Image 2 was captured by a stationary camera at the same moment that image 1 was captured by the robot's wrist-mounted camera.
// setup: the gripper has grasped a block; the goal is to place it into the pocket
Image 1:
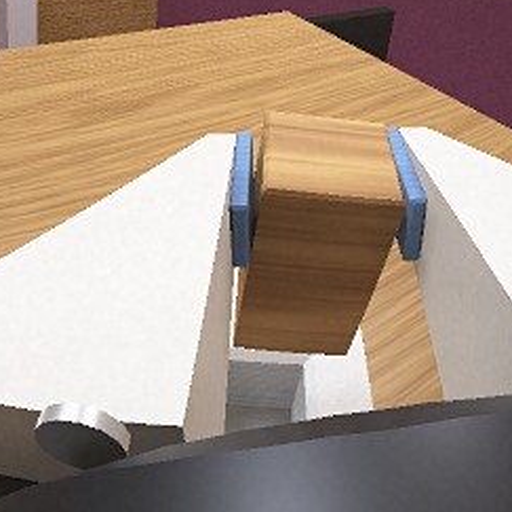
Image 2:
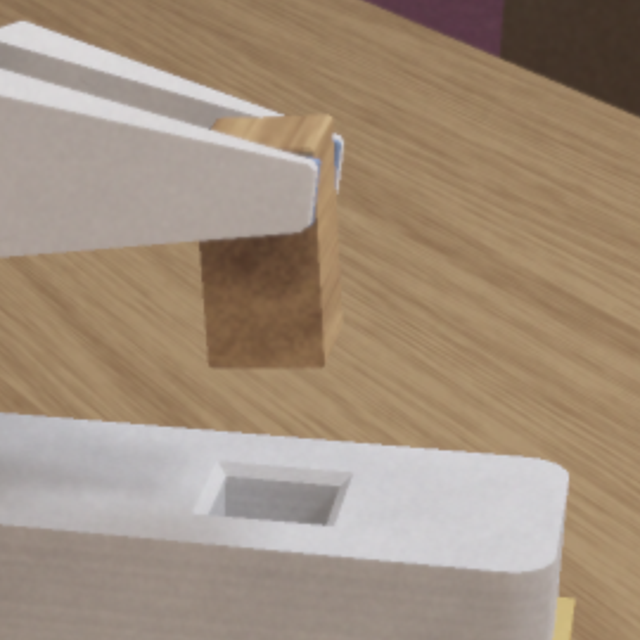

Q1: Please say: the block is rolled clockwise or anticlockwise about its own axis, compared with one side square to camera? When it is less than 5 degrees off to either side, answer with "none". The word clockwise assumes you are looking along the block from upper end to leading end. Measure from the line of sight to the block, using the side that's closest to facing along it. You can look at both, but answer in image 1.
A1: Anticlockwise
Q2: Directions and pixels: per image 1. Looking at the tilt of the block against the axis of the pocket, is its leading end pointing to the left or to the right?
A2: Left
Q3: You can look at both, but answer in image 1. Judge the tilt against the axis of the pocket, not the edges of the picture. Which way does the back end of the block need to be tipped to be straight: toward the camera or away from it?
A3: The back end needs to be tipped away from the camera.
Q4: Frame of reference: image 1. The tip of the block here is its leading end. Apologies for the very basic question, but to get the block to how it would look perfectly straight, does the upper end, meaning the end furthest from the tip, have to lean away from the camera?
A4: Yes
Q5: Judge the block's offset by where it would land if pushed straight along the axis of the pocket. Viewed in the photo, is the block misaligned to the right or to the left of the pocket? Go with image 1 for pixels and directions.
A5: Right
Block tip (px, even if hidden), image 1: [289, 311]
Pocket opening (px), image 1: [258, 393]
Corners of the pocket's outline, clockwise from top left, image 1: [212, 353], [305, 359], [309, 434], [205, 428]
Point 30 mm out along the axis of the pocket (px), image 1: [277, 298]
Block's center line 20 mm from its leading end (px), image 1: [310, 235]
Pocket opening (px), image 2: [274, 492]
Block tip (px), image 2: [276, 348]
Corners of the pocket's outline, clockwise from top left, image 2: [226, 465], [340, 475], [324, 520], [205, 510]
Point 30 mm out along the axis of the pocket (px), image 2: [280, 325]
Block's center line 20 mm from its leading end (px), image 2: [269, 232]
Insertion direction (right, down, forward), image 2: [0.01, 0.89, 0.45]
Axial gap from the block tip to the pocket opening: 26.9 mm
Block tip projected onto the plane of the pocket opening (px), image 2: [270, 498]
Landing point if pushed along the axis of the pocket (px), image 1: [270, 394]
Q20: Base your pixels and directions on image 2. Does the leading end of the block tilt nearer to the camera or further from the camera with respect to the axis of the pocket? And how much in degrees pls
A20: 1 degree further
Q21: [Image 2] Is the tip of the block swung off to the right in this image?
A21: Yes.
